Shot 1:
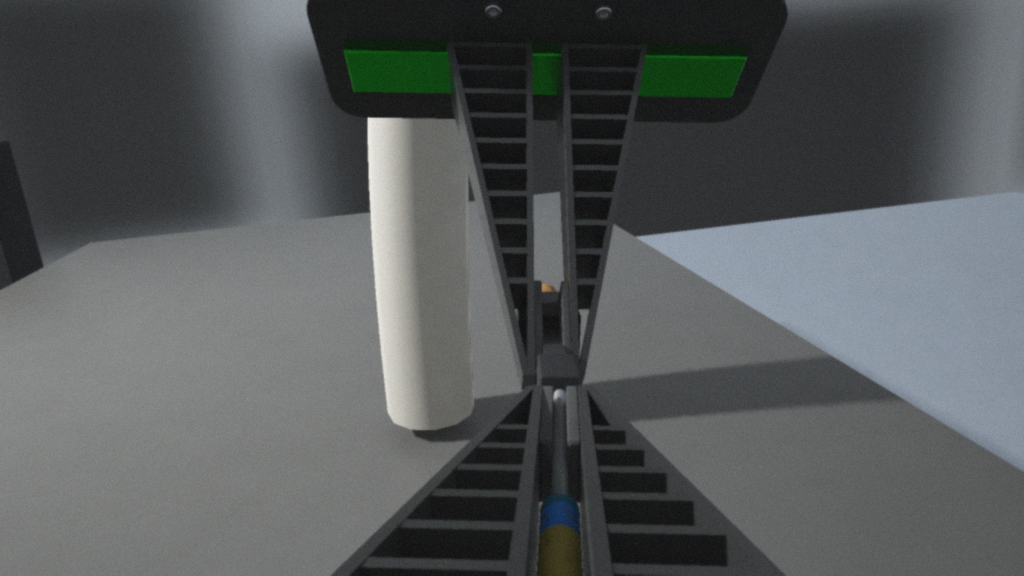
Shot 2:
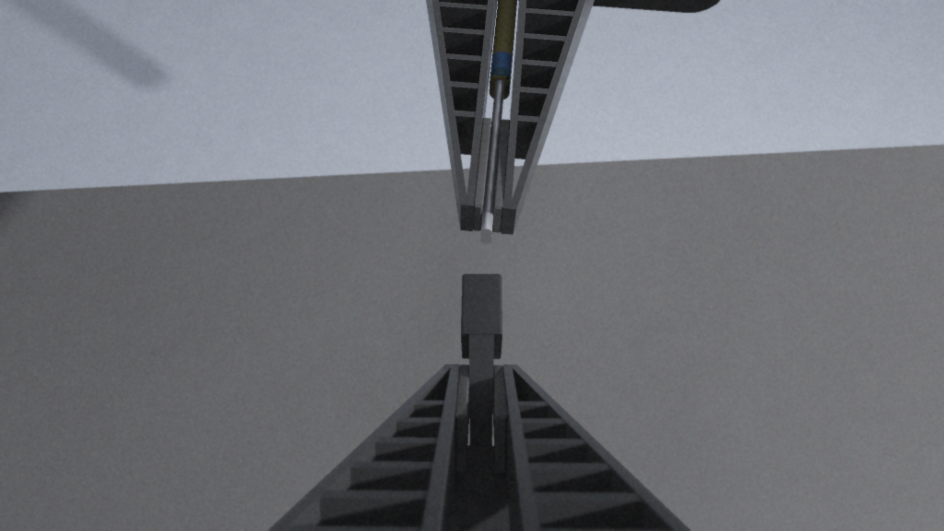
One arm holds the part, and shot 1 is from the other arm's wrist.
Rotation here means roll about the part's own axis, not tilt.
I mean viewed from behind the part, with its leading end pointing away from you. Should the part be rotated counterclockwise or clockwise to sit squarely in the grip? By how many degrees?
0 degrees
